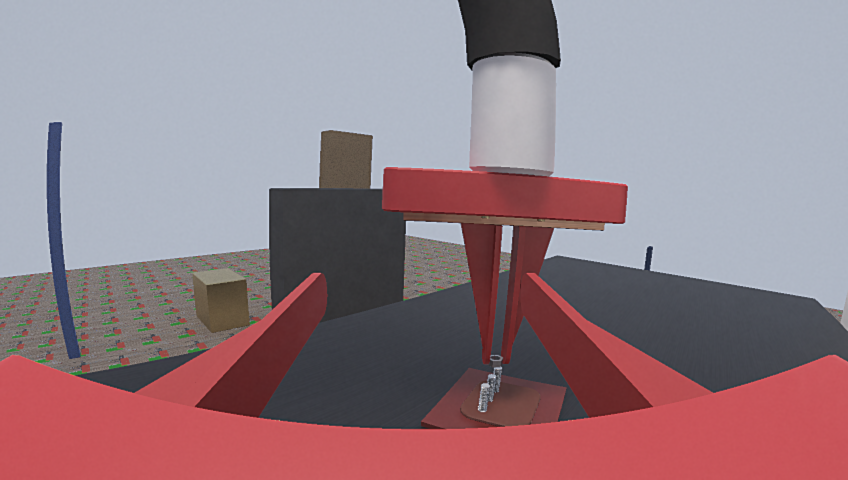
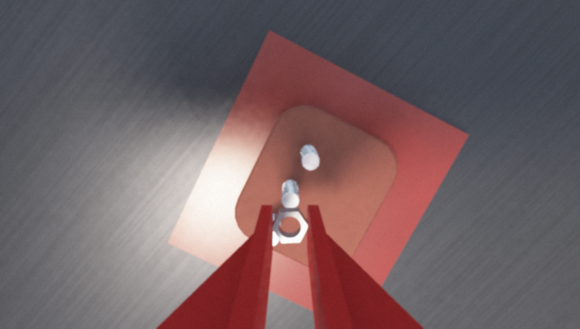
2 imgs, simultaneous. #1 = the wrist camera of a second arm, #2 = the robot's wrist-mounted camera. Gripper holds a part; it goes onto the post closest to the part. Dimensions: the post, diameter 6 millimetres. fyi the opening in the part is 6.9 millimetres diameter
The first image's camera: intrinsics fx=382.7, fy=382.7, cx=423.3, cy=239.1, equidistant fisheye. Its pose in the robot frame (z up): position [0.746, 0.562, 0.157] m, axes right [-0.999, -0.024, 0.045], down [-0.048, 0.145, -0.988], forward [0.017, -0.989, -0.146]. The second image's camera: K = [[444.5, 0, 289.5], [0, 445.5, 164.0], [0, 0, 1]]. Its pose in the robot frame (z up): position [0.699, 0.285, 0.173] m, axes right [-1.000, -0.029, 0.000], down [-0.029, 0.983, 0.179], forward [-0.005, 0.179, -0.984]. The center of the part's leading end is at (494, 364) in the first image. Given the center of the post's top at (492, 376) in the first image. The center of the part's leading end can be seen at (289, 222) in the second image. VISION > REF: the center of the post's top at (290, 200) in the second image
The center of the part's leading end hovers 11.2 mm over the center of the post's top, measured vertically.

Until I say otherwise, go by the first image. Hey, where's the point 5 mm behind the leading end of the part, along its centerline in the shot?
(495, 358)
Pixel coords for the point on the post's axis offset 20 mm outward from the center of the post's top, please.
(495, 350)
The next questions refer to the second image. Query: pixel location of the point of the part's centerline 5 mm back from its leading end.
(289, 227)
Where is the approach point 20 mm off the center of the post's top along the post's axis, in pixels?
(290, 218)
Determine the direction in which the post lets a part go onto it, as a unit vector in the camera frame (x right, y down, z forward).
[0.00, -0.18, 0.98]
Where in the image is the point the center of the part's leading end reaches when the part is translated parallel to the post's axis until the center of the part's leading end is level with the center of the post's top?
(289, 212)
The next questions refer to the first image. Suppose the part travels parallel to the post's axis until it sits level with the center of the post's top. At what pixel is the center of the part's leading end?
(492, 378)
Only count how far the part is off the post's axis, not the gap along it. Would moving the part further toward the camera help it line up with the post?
No
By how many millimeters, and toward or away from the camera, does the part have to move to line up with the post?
3.9 mm away from the camera.
